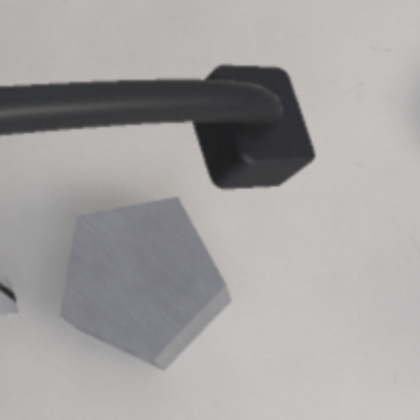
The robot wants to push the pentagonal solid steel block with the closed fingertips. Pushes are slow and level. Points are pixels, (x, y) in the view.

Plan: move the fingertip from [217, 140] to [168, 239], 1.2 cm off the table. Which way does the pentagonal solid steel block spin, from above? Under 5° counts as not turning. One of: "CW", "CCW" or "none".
none
